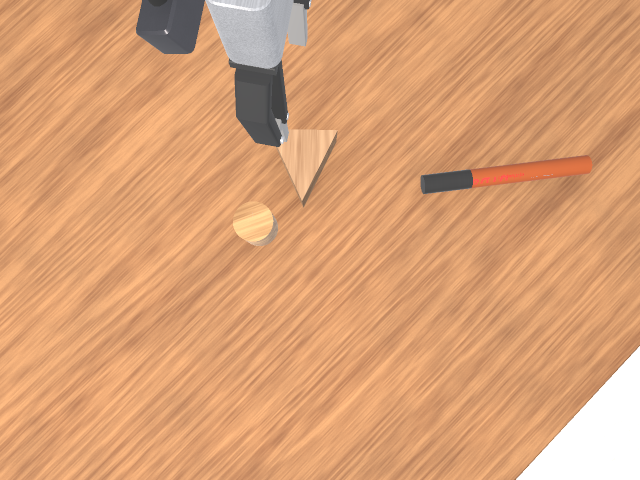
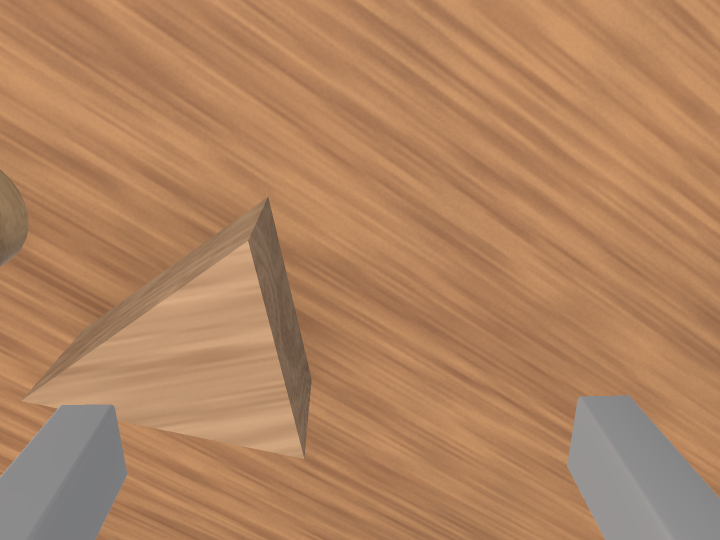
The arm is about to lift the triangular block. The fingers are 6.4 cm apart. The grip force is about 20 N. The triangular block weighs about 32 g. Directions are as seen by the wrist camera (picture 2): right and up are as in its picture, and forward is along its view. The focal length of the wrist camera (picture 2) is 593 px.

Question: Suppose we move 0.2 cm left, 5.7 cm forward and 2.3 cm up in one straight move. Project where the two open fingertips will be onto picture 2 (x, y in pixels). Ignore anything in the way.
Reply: (212, 274) and (480, 271)

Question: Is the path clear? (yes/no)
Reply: no
